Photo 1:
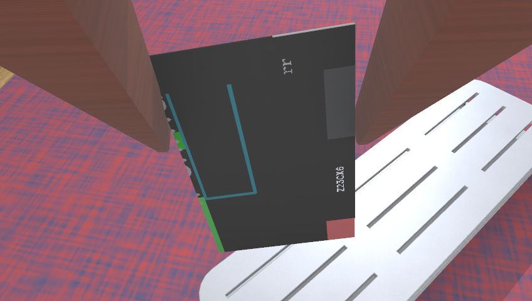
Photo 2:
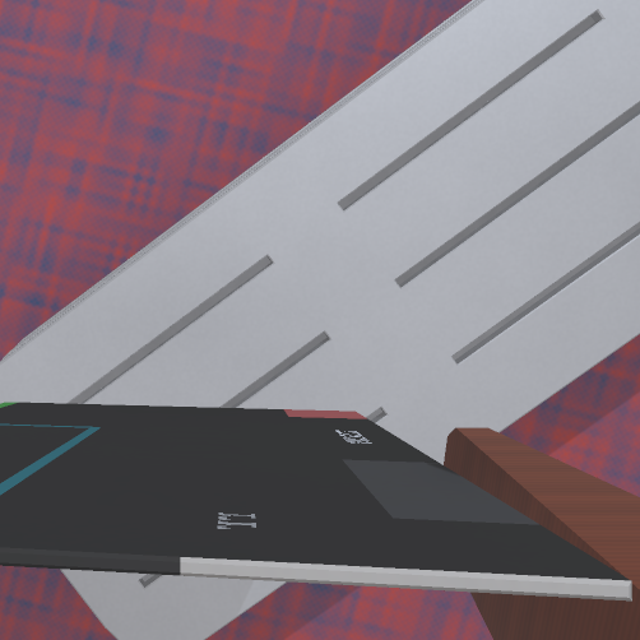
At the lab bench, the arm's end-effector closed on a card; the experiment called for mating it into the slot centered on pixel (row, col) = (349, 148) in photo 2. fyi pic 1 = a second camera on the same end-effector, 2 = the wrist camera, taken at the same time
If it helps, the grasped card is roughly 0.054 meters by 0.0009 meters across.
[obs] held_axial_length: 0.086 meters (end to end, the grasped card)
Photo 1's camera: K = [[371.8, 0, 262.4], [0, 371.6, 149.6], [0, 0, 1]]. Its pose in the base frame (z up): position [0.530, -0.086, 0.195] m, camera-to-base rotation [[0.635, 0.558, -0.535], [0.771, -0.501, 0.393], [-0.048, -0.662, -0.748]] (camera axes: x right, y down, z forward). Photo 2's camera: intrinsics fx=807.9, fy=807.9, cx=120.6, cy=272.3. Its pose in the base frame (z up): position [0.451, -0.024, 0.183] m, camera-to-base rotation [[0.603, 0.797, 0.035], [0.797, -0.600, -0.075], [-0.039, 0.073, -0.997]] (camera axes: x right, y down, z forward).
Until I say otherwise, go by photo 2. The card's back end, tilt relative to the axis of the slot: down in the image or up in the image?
Up

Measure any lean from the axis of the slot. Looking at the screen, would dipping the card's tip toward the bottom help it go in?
No

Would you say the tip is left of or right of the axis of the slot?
Right

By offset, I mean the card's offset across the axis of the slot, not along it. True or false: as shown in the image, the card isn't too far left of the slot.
True

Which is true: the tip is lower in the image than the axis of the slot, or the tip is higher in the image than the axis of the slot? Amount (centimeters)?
Lower, 0.55 cm

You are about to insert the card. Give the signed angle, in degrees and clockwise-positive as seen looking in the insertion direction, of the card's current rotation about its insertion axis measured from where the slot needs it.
+37°

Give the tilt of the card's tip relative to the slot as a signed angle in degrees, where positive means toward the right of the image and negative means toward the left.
+6°

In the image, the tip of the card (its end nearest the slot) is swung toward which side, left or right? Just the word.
right
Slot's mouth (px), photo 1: (275, 256)
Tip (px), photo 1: (286, 244)
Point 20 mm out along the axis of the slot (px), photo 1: (274, 234)
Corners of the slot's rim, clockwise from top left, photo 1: (226, 293), (316, 221), (319, 223), (228, 296)
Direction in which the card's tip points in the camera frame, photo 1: [0.16, 0.76, 0.63]
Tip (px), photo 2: (175, 409)
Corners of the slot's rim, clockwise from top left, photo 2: (29, 432), (264, 257), (270, 265), (34, 439)
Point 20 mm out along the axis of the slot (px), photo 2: (147, 371)
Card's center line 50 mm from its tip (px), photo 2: (136, 455)
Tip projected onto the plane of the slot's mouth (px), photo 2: (172, 380)
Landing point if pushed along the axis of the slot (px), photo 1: (286, 267)

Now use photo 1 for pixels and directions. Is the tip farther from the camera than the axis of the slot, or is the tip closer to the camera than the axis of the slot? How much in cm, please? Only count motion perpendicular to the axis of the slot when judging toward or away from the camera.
Closer, 0.53 cm

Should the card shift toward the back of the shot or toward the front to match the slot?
Toward the back
